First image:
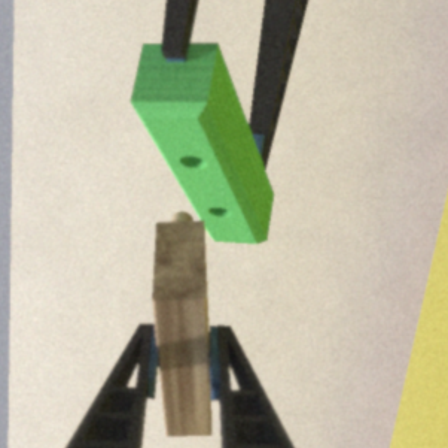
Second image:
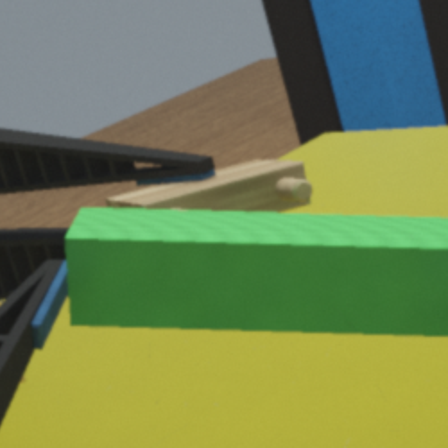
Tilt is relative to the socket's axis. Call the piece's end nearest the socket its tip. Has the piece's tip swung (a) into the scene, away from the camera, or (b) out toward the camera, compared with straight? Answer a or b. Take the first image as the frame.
a
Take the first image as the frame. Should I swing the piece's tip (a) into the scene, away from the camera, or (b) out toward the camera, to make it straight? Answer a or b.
b
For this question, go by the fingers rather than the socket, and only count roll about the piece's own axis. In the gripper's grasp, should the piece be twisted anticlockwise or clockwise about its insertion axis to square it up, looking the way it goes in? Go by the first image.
Clockwise
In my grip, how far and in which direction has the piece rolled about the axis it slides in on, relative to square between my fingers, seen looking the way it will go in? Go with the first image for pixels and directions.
4° counterclockwise
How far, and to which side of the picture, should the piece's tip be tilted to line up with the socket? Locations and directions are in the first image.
6° to the right
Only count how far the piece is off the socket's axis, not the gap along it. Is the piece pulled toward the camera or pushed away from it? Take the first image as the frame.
pulled
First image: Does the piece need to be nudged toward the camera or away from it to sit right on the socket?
Away from it
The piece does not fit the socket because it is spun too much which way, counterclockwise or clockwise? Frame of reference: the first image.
clockwise
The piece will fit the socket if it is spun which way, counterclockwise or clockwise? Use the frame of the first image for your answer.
counterclockwise
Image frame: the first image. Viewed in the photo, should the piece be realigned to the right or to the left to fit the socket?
Right
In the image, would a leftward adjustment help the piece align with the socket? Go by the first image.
No
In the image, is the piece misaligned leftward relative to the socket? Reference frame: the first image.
Yes
